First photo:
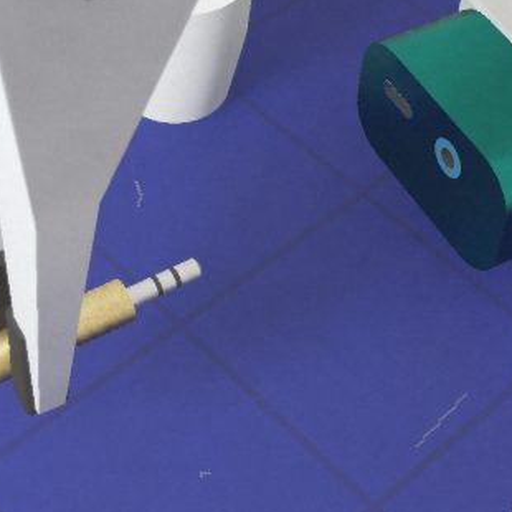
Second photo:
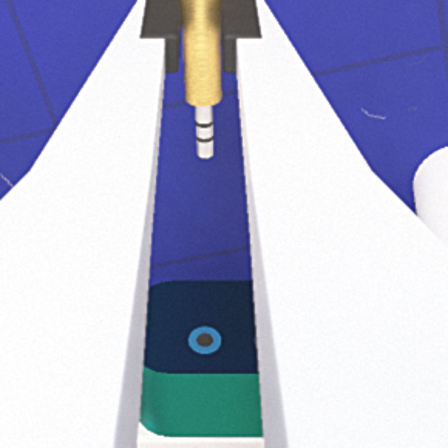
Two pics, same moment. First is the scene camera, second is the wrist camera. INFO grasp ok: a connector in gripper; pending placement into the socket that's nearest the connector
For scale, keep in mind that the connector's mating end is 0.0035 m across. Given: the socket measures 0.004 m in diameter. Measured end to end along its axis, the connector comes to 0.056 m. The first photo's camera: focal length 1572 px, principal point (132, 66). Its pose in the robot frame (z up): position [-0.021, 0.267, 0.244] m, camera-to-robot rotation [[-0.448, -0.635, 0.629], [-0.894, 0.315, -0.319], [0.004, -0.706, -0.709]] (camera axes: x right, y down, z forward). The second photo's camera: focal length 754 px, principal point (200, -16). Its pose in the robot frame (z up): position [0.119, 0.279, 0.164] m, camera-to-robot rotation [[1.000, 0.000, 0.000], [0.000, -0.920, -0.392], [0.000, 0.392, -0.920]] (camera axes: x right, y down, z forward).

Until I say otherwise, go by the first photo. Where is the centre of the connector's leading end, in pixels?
(198, 266)
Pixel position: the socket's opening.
(447, 158)
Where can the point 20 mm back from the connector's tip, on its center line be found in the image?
(93, 314)
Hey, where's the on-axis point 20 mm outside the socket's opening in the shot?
(352, 196)
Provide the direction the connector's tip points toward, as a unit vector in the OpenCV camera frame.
[0.88, -0.36, 0.31]
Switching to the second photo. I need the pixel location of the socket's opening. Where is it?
(204, 340)
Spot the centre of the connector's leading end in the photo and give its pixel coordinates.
(205, 155)
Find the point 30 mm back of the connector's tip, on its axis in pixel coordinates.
(201, 25)
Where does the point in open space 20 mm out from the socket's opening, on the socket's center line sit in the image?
(205, 274)
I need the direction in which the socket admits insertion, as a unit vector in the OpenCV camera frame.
[0.00, 0.92, 0.39]
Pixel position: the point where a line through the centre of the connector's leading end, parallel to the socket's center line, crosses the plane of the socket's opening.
(204, 331)
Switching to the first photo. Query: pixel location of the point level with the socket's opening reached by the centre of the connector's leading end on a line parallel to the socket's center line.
(446, 166)
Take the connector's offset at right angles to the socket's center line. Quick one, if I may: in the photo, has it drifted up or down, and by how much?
Down, 1.3 mm
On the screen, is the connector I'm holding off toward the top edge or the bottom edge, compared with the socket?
bottom
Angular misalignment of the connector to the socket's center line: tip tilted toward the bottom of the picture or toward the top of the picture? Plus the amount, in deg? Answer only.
Up, 2.4°
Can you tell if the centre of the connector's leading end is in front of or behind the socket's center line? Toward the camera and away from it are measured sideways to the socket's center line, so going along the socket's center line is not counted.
Behind
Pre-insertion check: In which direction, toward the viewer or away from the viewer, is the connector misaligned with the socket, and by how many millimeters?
Away from the viewer, 1.9 mm
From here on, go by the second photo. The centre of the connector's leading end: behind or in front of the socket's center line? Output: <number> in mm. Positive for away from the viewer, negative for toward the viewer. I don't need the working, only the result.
2.3
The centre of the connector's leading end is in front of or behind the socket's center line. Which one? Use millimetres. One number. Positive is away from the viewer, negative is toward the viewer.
2.3
